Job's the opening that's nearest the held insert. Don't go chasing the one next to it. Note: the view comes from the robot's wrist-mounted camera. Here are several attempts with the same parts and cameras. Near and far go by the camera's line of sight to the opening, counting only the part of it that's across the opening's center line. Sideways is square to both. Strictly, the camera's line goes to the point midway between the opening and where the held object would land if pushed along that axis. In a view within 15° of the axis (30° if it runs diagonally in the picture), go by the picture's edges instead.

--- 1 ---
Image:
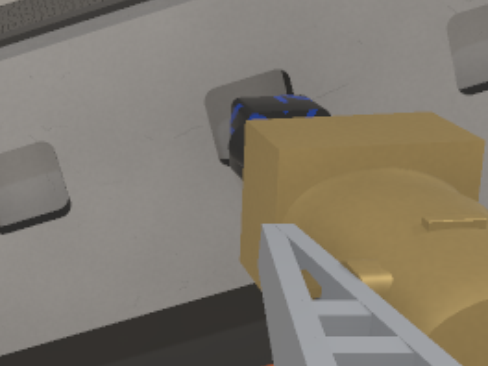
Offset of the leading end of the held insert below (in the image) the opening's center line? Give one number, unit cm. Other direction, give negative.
0.17
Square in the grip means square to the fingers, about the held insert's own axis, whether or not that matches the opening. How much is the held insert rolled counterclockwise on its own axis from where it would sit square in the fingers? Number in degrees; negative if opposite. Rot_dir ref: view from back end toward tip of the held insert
3
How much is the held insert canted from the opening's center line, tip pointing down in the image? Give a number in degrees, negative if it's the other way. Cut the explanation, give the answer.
0
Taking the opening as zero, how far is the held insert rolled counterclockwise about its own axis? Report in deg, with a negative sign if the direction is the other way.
-15
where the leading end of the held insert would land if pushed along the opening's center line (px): (262, 127)

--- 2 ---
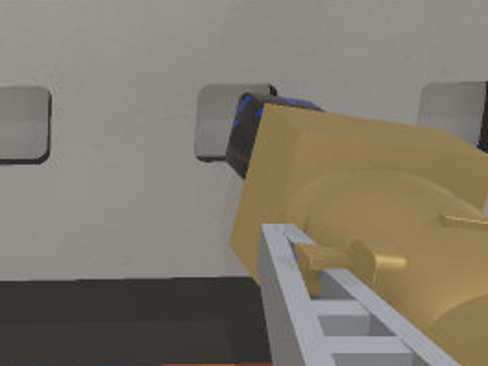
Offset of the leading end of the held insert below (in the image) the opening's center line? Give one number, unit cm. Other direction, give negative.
-0.19
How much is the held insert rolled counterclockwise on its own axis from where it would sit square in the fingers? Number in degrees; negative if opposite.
-9
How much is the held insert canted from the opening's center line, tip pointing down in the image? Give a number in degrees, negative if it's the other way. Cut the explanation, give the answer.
-2
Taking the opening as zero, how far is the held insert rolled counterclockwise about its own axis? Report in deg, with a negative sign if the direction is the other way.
-9
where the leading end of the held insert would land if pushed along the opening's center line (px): (241, 113)

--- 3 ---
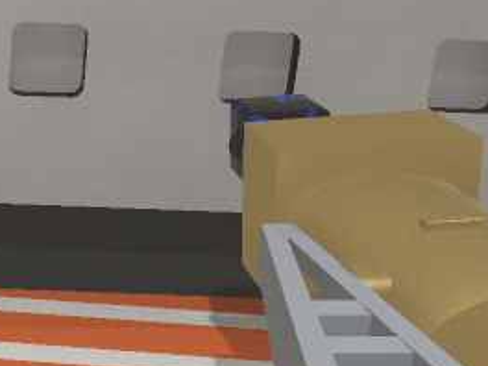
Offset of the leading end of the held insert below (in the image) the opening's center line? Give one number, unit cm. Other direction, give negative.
0.48
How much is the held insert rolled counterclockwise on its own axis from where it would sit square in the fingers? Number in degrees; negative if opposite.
4
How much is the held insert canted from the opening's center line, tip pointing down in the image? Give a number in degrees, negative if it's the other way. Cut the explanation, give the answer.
0
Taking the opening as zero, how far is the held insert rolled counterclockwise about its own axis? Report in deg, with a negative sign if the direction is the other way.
7
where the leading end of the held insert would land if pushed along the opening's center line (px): (221, 92)

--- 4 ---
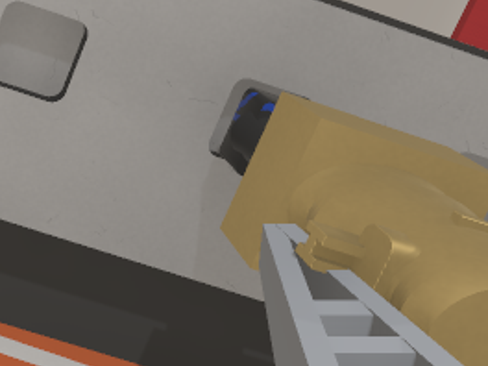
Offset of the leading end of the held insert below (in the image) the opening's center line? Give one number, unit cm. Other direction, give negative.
-0.02
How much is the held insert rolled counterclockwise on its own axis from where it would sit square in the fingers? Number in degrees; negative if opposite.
-19
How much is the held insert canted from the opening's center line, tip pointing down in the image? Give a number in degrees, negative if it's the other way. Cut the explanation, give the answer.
0
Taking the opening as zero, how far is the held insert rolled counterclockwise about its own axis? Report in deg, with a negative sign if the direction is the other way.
0
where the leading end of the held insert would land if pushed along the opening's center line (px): (260, 126)

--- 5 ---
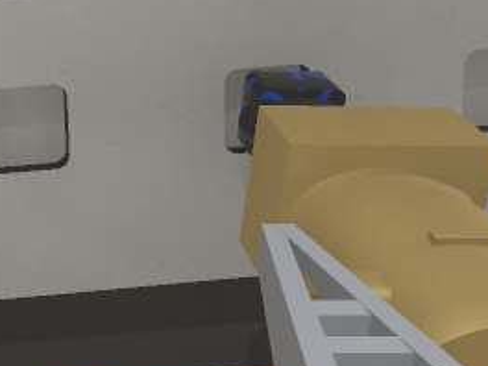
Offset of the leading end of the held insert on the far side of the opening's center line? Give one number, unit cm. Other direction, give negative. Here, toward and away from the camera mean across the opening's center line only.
0.06
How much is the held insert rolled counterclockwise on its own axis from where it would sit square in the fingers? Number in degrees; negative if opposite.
0
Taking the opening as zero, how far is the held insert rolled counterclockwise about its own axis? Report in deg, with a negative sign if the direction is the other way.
-4
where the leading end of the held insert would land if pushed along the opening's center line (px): (275, 103)

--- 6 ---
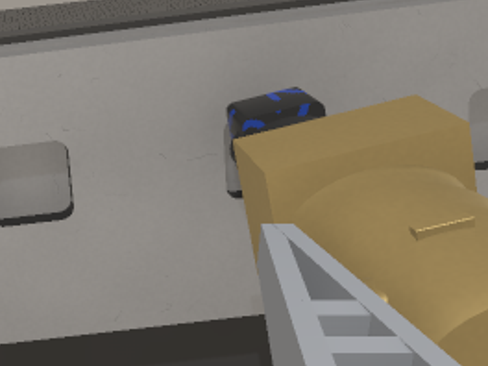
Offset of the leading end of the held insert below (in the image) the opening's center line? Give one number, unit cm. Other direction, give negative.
-0.52
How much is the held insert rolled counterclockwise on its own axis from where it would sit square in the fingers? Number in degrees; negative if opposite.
15
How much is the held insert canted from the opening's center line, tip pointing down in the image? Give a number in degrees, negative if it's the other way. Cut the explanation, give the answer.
-1
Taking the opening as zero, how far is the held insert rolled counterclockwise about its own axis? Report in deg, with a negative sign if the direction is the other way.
8
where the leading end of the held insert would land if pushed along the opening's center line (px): (265, 126)

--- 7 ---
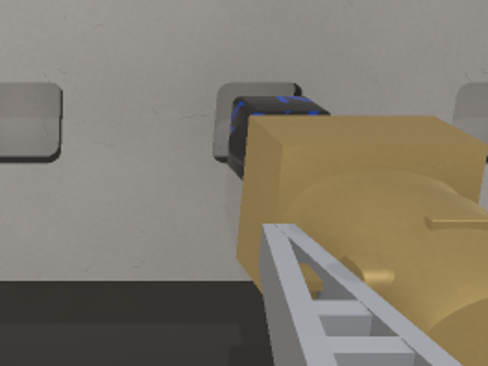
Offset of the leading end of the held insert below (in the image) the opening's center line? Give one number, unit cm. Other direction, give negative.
0.00
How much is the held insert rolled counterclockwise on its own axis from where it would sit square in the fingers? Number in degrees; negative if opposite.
0
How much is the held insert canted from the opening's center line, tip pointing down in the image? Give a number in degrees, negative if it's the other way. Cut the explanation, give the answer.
0
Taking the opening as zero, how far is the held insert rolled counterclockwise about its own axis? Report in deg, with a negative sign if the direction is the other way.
0
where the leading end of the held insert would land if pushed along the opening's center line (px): (257, 123)

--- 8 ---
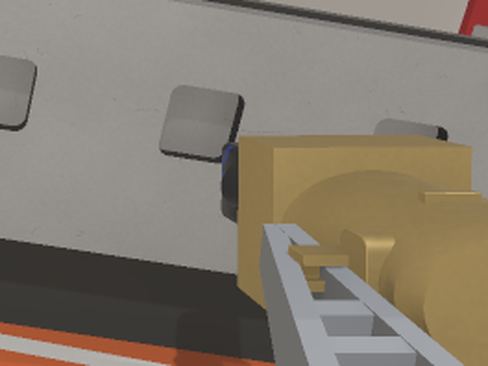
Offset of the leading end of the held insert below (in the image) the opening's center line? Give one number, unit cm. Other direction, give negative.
0.20
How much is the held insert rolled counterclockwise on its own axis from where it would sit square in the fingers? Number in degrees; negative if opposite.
0
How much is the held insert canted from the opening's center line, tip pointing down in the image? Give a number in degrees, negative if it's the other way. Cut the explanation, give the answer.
12
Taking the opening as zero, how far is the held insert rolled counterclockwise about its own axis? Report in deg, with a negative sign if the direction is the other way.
9
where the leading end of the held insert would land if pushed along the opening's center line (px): (214, 134)
